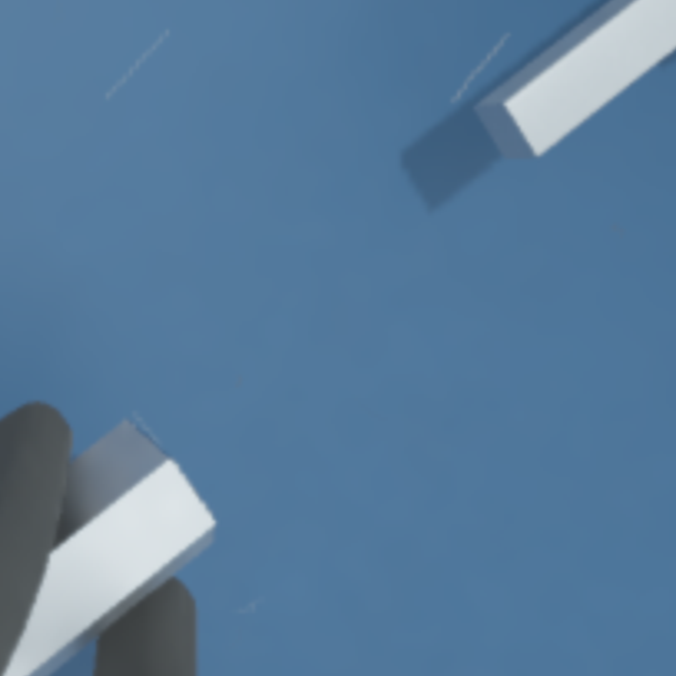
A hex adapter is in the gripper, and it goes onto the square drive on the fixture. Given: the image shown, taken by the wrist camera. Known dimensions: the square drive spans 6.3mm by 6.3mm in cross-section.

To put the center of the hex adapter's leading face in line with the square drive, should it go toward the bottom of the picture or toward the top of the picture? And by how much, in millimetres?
6.3 mm up

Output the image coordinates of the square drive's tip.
(505, 131)

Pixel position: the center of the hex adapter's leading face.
(172, 479)

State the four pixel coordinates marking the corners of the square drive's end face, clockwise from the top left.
(472, 106), (504, 102), (538, 157), (505, 159)

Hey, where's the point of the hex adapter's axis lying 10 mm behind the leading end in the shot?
(87, 547)

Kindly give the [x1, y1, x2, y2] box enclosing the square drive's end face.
[472, 102, 538, 159]

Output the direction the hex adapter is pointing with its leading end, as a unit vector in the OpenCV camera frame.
[0.78, -0.60, 0.19]

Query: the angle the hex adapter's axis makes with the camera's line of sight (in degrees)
80.3

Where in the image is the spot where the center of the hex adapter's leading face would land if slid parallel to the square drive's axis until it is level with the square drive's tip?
(549, 179)

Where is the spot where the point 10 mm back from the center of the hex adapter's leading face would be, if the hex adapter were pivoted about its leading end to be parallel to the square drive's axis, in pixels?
(86, 547)

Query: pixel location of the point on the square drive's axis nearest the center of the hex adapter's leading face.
(128, 426)
